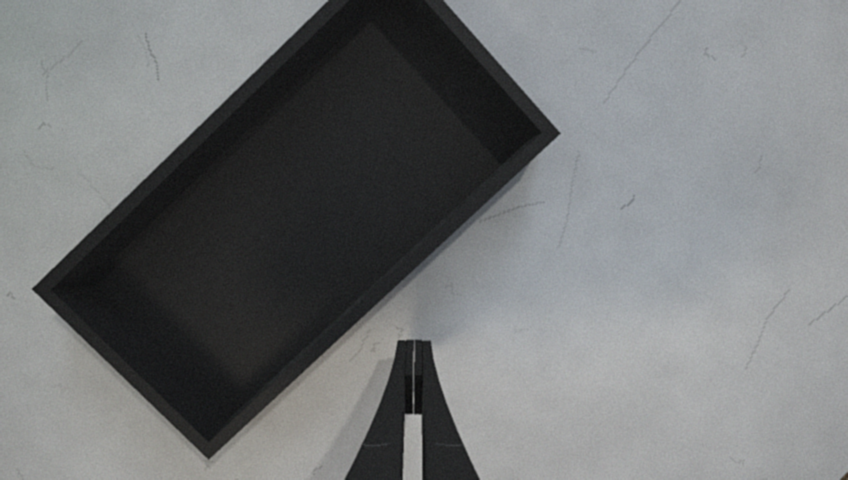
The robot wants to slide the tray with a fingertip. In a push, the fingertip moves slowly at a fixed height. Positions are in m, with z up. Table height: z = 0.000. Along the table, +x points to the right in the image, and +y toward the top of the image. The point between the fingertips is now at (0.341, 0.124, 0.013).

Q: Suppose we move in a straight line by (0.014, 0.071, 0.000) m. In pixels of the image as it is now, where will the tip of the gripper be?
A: (457, 133)

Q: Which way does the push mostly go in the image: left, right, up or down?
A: up

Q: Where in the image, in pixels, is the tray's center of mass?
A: (306, 210)

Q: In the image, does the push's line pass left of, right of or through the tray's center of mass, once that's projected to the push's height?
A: Right of it

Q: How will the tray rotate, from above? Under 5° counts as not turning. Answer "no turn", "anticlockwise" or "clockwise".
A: anticlockwise

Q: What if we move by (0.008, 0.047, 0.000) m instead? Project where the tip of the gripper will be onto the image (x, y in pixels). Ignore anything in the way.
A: (438, 211)
